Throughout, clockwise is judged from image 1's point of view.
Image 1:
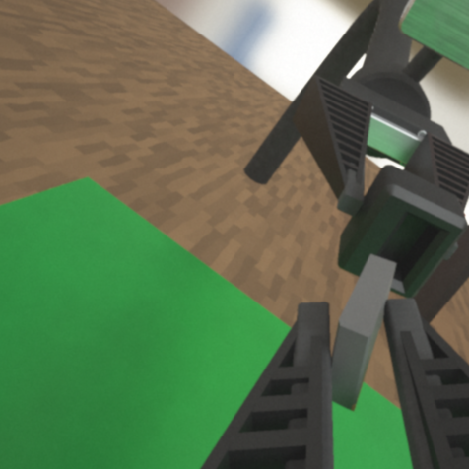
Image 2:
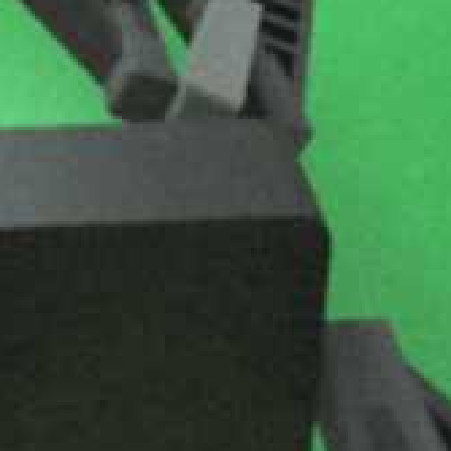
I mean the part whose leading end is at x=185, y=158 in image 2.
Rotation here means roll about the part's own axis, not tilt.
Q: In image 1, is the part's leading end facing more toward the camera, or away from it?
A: away
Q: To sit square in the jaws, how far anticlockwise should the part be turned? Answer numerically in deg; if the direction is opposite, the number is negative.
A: +10
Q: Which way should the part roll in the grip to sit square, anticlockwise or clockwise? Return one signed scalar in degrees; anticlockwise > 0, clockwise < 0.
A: +10
